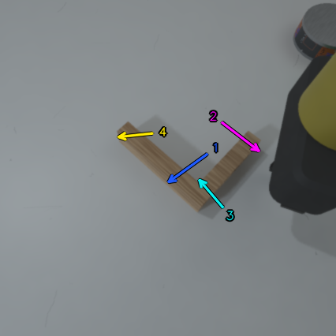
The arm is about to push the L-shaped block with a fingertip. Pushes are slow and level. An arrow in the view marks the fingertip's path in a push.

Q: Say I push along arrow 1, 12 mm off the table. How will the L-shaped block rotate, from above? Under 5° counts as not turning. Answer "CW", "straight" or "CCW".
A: straight
